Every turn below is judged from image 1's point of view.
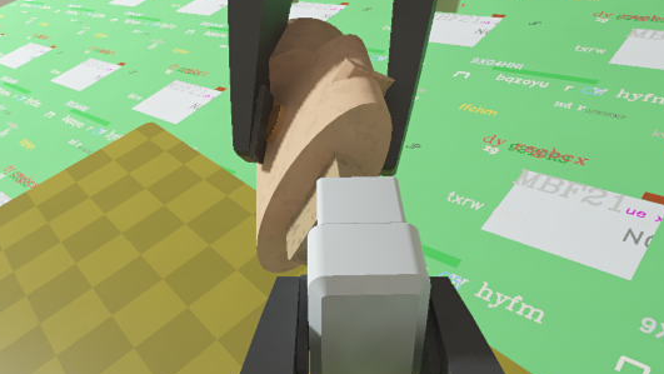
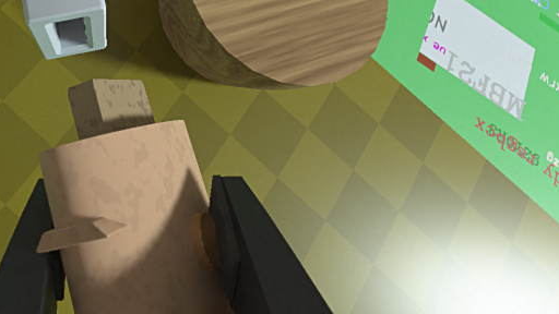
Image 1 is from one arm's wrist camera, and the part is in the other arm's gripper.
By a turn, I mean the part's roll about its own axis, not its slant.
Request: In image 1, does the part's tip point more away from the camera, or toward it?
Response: Toward

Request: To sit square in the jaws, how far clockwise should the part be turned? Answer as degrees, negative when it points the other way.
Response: -28

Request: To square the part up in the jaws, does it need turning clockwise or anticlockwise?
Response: Anticlockwise
